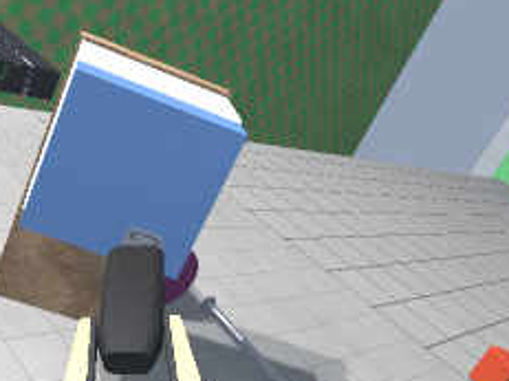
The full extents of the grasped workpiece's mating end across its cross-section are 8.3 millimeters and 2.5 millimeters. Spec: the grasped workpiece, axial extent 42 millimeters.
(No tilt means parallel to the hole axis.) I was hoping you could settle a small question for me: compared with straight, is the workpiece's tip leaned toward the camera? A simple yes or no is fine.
Yes
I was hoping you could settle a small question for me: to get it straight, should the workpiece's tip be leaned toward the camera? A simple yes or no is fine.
No
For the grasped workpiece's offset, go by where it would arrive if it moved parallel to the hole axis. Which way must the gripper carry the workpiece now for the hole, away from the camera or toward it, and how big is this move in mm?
Away from the camera, 5.6 mm.
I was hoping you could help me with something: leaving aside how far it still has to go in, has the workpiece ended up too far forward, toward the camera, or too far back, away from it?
forward
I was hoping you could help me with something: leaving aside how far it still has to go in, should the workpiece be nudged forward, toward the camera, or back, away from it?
back
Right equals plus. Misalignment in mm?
-1.8 mm
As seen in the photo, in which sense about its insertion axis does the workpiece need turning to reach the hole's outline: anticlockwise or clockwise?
clockwise
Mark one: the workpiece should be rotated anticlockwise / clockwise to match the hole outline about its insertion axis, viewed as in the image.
clockwise
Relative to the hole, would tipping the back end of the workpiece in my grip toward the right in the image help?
Yes
